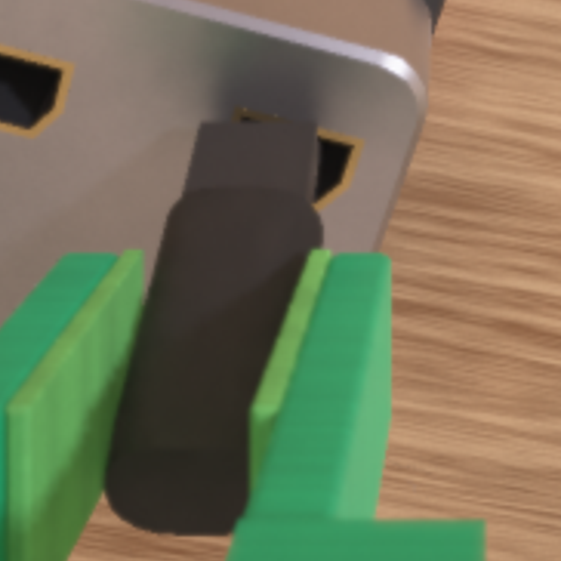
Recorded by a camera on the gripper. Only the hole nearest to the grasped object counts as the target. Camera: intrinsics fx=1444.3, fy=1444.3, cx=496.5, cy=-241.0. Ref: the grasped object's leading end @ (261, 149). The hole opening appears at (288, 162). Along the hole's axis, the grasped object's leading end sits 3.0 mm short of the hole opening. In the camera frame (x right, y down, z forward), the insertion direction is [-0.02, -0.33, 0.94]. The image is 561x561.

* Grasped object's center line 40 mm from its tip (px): (207, 426)
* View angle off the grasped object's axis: 45.0°
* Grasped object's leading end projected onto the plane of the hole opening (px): (264, 136)
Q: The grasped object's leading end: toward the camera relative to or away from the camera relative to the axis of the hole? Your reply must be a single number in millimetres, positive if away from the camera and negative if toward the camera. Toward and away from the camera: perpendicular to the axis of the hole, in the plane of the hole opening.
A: -3
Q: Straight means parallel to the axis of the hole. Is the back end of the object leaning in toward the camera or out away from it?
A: away
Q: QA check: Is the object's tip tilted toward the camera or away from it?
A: The tip is tilted 9.6° toward the camera.
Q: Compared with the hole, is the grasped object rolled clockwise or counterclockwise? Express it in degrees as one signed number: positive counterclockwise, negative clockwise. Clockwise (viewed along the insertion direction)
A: 18.1
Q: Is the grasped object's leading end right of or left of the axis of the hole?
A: Left
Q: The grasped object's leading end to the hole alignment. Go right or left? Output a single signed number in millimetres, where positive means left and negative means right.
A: -4
